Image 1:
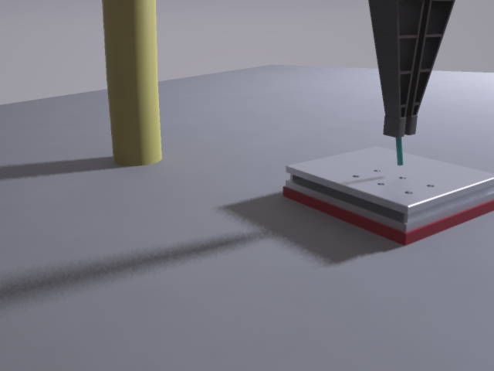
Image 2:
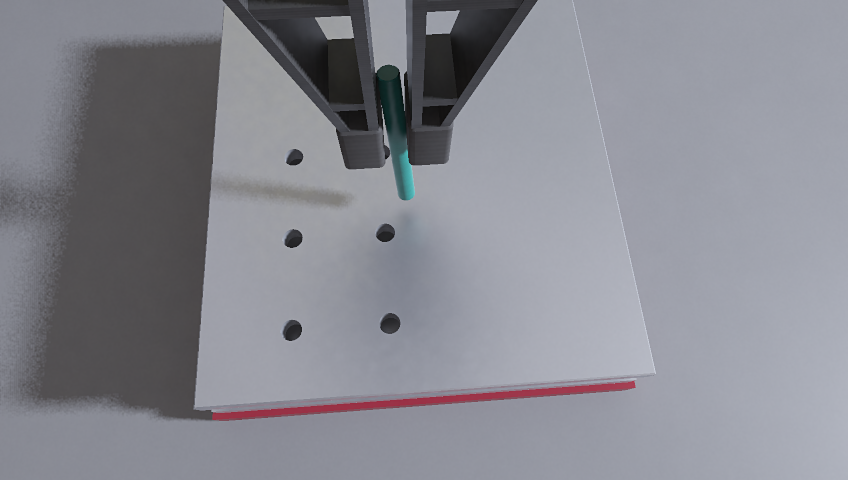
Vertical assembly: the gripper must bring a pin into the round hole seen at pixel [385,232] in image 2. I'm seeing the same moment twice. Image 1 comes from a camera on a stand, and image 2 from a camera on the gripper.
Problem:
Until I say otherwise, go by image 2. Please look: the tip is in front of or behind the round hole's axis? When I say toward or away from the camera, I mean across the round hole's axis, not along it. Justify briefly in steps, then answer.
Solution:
Image 2: tip at (406, 193), round hole at (385, 232)
Image 1: tip at (400, 165), round hole at (402, 178)
Let g be the gap along the axis, d the offset away from image 2's camera, and s the offset to the right in image 2
s ≈ 6.6 mm
In image 2 it looks 9.6 mm out along the axis: 0.37 g + 0.93 d - 0.06 s = 9.6
In image 1 it looks 10.2 mm out along the axis: 0.96 g + 0.17 d + 0.23 s = 10.2
Solving: g = 7.7 mm, d = 7.7 mm
=> Behind

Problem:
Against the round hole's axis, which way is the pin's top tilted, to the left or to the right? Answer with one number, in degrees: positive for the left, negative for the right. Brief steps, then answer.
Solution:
Tip at (406, 193)
30 mm back along its center line: (395, 119)
If it were straight, that would be at (404, 132)
The difference has a component of 8.5 px to the left
At about 4.62 px/mm, that's 8.5 / 4.62 = 1.8 mm
Its top leans asin(1.8 / 30) = 3° that way, so its tip points to the right
=> 3

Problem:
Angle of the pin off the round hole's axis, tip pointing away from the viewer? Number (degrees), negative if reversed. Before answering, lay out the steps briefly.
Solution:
Tip at (406, 193)
30 mm back along its center line: (395, 119)
If it were straight, that would be at (404, 132)
The difference has a component of 14.7 px away from the viewer
At about 3.97 px/mm, that's 14.7 / 3.97 = 3.7 mm
Its top leans asin(3.7 / 30) = 7° that way, so its tip points toward the viewer
=> -7

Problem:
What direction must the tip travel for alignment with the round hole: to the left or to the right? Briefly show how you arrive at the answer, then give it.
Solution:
Tip at (406, 193), round hole at (385, 232)
Gap along the axis ≈ 7.7 mm
Pushed straight in, it lands at (406, 205)
Its miss has a component of 23.6 px to the right
Scale that way ≈ 3.6 px/mm
Offset = 23.6 / 3.6 = 6.6 mm
=> Left
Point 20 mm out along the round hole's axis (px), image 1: (404, 153)
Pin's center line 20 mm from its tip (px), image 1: (398, 140)
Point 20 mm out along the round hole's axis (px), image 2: (381, 202)
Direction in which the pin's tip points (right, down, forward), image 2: [0.05, 0.46, 0.89]
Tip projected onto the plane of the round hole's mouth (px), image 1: (399, 174)
